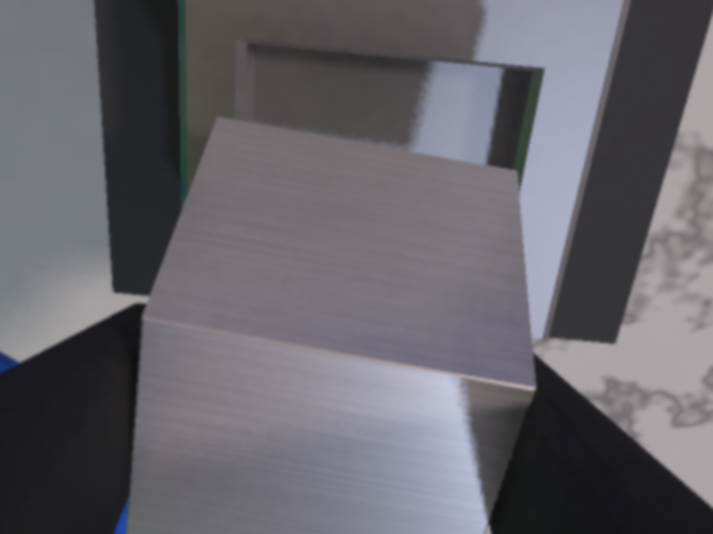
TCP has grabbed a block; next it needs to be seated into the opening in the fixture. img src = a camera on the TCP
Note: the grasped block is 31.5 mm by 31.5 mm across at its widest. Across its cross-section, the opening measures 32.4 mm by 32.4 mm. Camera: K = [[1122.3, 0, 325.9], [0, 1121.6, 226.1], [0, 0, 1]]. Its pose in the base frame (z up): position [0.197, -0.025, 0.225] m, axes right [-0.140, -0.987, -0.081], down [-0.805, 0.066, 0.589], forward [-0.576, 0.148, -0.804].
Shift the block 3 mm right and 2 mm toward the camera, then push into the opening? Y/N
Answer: No. Swing the block's tail end 2° away from the camera, pivoting on its leading end. Turn it 5° counterclockwise, as seen from its tail end. Then make that move, and guide it straight in.
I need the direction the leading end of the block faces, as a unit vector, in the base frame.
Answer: [-0.05, -0.01, -1.00]
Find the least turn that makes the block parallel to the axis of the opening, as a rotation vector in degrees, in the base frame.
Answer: [1, -3, 0]
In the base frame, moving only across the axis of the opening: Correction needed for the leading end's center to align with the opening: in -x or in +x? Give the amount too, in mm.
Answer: +x, 1 mm
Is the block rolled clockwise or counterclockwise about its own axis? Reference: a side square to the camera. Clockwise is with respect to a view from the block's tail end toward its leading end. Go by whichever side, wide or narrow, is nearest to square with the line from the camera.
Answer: clockwise
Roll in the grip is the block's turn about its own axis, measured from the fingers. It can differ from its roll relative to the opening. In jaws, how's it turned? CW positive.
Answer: +4°
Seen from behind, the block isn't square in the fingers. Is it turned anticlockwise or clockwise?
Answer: clockwise
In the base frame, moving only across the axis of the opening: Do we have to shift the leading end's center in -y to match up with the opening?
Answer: yes
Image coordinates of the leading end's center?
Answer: [343, 263]
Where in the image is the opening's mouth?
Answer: [376, 180]
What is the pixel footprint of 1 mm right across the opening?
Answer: 8.3
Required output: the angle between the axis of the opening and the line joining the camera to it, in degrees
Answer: 34°
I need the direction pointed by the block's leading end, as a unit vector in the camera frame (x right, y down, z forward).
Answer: [0.10, -0.55, 0.83]
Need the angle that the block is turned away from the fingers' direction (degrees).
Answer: 19°
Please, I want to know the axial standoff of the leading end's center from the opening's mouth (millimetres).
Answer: 14 mm
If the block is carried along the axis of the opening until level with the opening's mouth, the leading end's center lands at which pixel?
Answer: [351, 190]
